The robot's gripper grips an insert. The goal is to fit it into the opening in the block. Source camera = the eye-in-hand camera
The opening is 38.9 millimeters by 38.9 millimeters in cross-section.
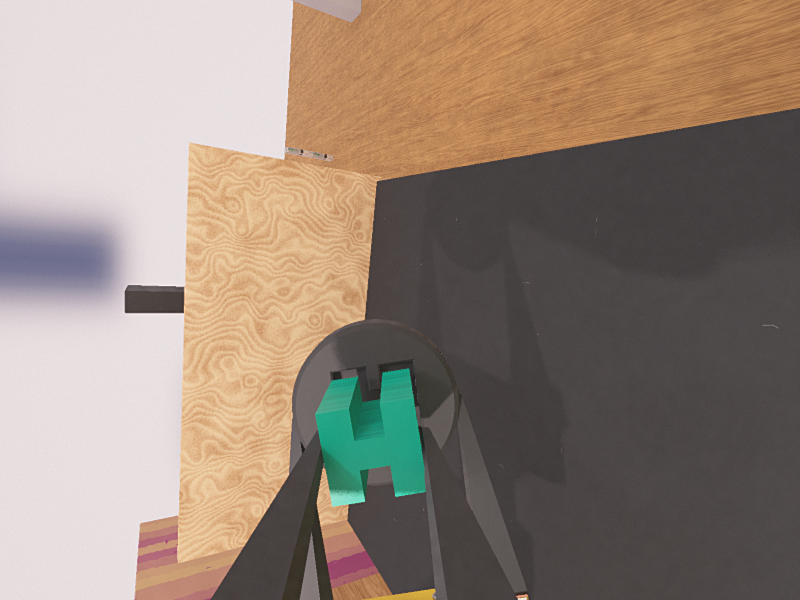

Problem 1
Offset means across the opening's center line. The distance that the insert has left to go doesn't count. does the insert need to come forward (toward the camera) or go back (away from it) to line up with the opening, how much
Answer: back, 2.4 mm

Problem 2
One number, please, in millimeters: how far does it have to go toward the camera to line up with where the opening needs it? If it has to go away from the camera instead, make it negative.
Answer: -2.4 mm

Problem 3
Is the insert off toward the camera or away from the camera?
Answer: toward the camera

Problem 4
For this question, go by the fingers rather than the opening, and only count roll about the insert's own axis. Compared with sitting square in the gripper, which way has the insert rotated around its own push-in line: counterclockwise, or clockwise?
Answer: It has rotated counterclockwise, by 9.7 degrees.

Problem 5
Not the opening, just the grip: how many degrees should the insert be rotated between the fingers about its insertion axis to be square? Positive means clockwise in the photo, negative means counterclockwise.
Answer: 9.7°
